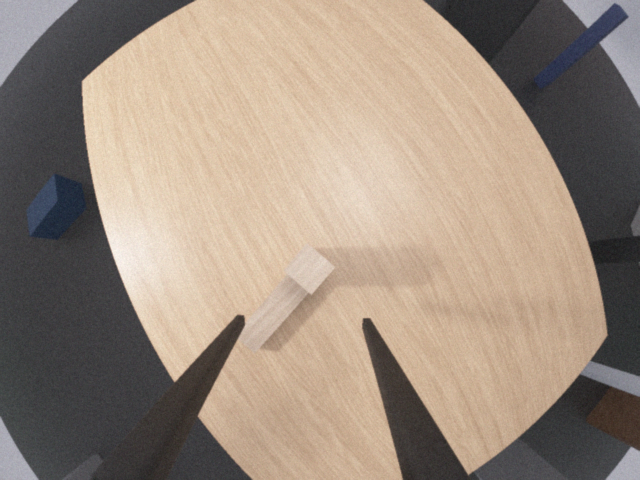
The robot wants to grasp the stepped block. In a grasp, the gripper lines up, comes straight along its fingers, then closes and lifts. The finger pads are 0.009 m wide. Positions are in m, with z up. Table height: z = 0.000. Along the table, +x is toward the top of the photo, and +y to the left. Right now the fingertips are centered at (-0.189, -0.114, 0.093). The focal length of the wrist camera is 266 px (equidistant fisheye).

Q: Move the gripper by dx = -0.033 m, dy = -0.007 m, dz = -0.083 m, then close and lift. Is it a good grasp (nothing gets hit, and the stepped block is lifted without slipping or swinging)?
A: No.

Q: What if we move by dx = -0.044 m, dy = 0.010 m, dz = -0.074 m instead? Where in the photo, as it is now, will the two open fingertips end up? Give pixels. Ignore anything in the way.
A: (259, 348) and (337, 351)

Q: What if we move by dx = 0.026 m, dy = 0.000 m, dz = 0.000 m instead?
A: (244, 277) and (362, 279)

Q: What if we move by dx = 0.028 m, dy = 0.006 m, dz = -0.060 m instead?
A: (258, 270) and (344, 272)

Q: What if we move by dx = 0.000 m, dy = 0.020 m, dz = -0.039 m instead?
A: (234, 308) and (327, 311)
